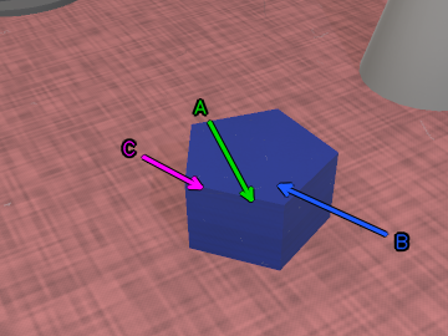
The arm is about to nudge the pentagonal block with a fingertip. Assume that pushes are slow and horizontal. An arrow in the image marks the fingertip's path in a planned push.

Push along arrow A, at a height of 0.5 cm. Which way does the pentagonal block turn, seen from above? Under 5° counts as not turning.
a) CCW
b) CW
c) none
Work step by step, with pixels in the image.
The push goes from [209, 122] to [251, 199].
In the image, it goes mostly down.
The center of mass is at [254, 185]. Projected to the push's height, it's at [253, 205].
The push's line passes through the center of mass.
Pushing down, through the center of mass, slides it with almost no turn.
Answer: c
